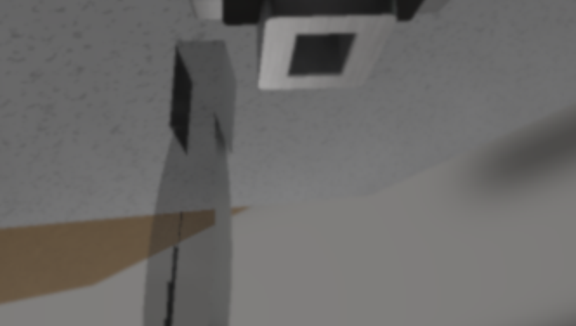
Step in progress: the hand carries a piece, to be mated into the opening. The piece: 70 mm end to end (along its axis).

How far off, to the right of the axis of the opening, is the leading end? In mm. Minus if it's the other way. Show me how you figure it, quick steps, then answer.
Leading end at x=208, y=60, opening at x=320, y=56
Gap along the axis ≈ 0.7 mm
Pushed straight in, it lands at x=208, y=56
Its miss has a component of 112.4 px left
Scale that way ≈ 5.89 px/mm
Offset = 112.4 / 5.89 = 19.1 mm
Answer: -19.1
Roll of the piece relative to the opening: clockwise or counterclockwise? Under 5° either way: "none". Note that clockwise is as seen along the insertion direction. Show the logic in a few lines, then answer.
Across its leading end, its midline runs from x=186, y=60 to x=230, y=59
Matched to the opening, that would run from x=185, y=58 to x=230, y=61
So it's rolled about 9° counterclockwise
Answer: counterclockwise
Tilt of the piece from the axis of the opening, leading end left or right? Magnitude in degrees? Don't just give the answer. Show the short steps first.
Leading end at x=208, y=60
30 mm back along its center line: x=195, y=233
If it were straight, that would be at x=212, y=234
The difference has a component of 16.7 px left
At about 6.05 px/mm, that's 16.7 / 6.05 = 2.8 mm
Its rear end leans asin(2.8 / 30) = 5° that way, so its leading end points right
Answer: 5° right
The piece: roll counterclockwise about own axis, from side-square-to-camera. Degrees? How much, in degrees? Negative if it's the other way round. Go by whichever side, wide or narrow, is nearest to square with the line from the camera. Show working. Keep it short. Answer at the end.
Across its leading end, its midline runs from x=186, y=60 to x=230, y=59
Square to the camera, that would run from x=185, y=57 to x=230, y=62
So it's rolled about 13° counterclockwise
Answer: 13
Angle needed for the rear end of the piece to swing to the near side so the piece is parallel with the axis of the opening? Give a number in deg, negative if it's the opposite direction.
-1
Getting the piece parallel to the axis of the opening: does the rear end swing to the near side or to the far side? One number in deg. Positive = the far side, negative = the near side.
1
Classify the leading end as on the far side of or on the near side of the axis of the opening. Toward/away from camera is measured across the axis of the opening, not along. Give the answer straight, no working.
near side
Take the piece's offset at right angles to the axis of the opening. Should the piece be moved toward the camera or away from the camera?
away from the camera
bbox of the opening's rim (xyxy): [288, 33, 356, 76]
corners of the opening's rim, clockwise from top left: x=297, y=35, x=356, y=33, x=340, y=75, x=288, y=76
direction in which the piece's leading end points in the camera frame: [0.07, -0.99, 0.12]
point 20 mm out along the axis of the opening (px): x=325, y=170
